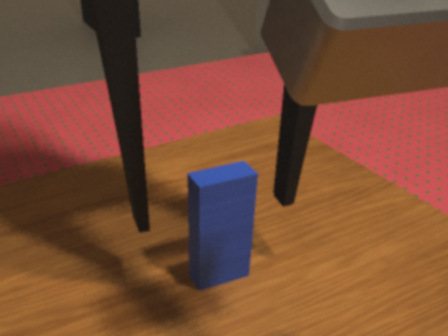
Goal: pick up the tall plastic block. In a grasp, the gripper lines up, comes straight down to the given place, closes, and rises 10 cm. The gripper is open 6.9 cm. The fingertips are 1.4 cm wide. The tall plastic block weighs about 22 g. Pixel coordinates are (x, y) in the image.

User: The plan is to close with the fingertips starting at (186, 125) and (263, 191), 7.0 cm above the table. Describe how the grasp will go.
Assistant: The fingers miss it, and close on air.
